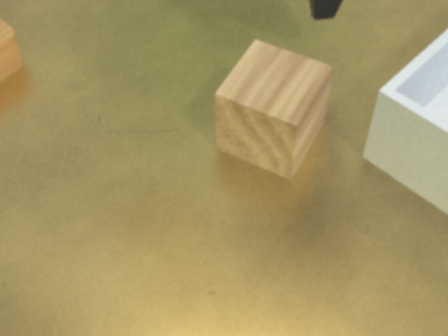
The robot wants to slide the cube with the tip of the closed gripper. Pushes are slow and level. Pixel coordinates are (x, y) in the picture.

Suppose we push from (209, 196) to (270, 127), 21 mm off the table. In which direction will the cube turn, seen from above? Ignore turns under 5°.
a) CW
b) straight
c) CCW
c
